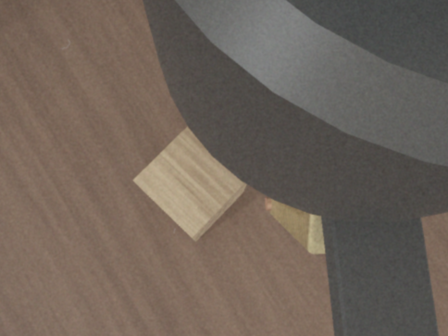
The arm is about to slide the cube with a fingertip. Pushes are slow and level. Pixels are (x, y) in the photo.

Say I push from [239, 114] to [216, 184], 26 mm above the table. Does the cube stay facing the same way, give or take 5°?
No.
